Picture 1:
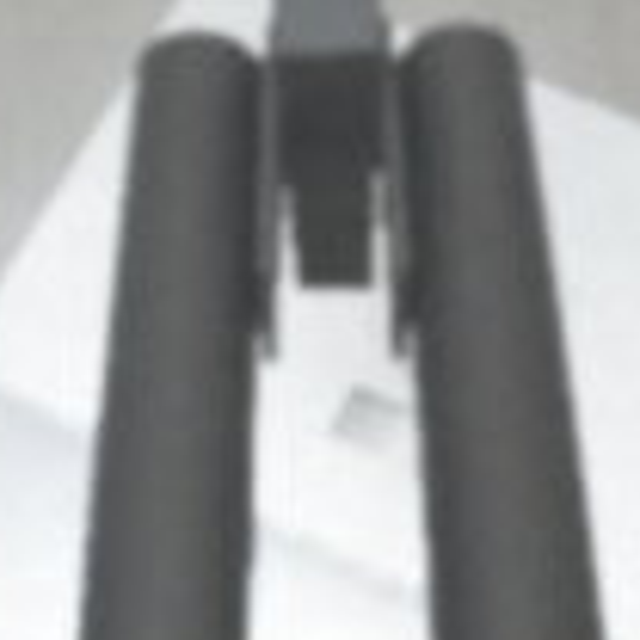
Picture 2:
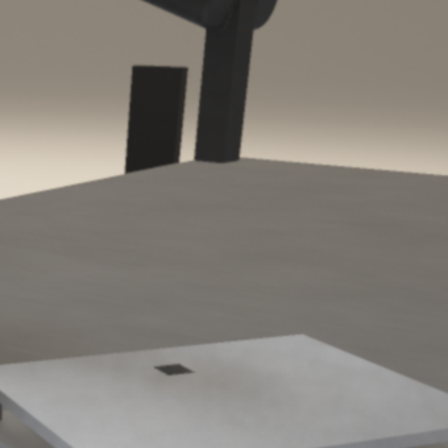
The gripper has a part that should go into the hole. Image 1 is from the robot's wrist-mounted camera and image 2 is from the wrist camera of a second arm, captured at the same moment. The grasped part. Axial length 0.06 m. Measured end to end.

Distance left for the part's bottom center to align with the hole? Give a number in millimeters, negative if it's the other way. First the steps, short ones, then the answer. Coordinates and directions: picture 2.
Bottom at (216, 161), hole at (173, 369)
Gap along the axis ≈ 61.8 mm
Pushed straight in, it lands at (194, 369)
Its miss has a component of 20.6 px right
Scale that way ≈ 3.31 px/mm
Offset = 20.6 / 3.31 = 6.2 mm
Answer: 6.2
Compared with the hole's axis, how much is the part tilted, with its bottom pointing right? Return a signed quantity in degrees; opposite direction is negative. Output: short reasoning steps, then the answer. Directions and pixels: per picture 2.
Bottom at (216, 161)
30 mm back along its center line: (228, 47)
If it were straight, that would be at (228, 47)
The difference has a component of 0.5 px left
At about 3.74 px/mm, that's 0.5 / 3.74 = 0.1 mm
Its rear end leans asin(0.1 / 30) = 0° that way
Answer: 0
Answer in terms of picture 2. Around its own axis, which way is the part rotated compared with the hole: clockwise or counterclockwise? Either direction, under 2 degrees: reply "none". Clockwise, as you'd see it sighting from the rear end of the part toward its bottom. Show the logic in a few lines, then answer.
Across its bottom, its midline runs from (203, 159) to (229, 162)
Matched to the hole, that would run from (208, 159) to (224, 162)
So it's rolled about 27° counterclockwise
Answer: Counterclockwise
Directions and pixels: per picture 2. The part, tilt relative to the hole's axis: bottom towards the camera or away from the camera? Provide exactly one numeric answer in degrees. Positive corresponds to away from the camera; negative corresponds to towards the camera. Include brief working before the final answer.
If it were straight, the part would be seen about 84° from end-on
It's seen about 84° from end-on
Its rear end leans 84 - 84 = 0°
Answer: 0
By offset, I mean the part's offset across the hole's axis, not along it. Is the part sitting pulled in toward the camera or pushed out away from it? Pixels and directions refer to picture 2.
Pushed out away from the camera, 1.9 mm.
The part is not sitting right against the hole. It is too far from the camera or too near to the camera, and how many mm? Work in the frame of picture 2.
Too far from the camera, by 1.9 mm.
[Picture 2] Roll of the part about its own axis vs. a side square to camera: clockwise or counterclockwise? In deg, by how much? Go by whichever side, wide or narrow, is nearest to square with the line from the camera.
28 degrees clockwise
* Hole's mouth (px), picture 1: (367, 421)
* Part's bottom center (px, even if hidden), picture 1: (333, 256)
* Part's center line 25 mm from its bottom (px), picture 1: (331, 172)
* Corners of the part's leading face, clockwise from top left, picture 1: (298, 225), (367, 223), (369, 288), (299, 290)
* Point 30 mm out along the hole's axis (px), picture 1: (370, 367)
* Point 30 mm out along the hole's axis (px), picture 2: (183, 272)
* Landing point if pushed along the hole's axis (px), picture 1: (336, 395)
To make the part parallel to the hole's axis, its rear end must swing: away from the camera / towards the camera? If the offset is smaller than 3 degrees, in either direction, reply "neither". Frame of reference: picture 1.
neither
